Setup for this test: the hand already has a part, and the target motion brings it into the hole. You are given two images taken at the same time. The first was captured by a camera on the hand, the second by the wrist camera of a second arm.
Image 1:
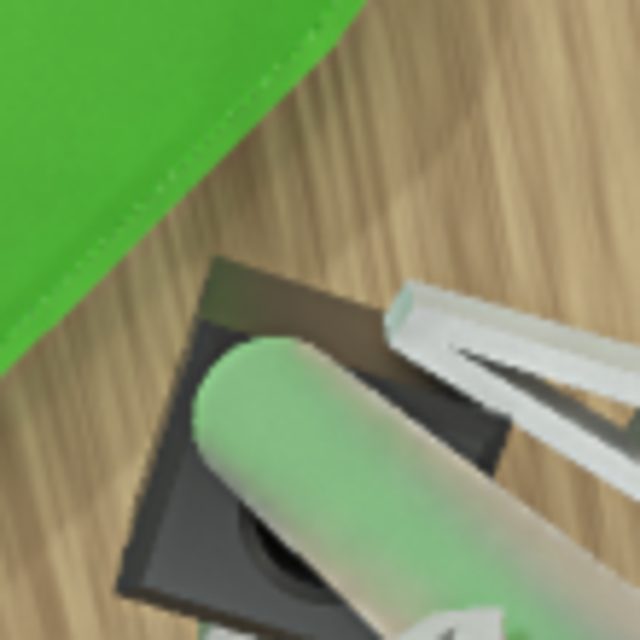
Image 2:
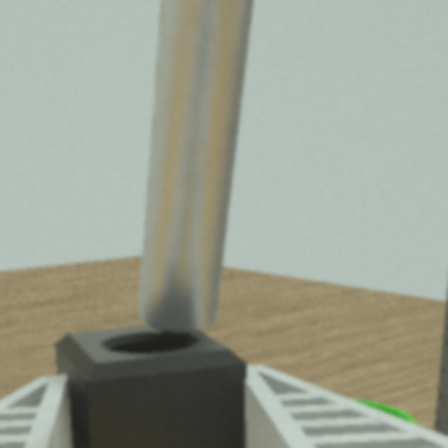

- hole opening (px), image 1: (334, 514)
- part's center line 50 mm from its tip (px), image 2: (202, 45)

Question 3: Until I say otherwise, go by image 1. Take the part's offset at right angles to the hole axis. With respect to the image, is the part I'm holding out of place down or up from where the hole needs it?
up

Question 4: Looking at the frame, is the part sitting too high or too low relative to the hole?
Too high
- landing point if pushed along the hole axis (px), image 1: (268, 407)
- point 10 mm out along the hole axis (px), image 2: (147, 286)
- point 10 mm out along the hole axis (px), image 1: (335, 541)
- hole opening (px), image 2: (149, 342)

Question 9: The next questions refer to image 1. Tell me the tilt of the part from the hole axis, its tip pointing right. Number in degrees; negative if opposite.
-18

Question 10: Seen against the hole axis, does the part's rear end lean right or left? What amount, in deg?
right, 18°
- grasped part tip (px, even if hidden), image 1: (268, 412)
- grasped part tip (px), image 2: (177, 317)
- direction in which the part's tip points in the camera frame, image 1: [-0.41, -0.31, 0.86]
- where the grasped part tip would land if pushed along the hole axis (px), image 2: (177, 328)

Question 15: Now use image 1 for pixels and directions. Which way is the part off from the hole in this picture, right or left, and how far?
Left, 5.7 mm
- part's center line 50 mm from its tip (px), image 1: (468, 584)
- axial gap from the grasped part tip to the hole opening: 2.2 mm

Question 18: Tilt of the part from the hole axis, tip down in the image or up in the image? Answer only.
up

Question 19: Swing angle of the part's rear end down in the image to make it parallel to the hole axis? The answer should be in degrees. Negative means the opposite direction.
-4
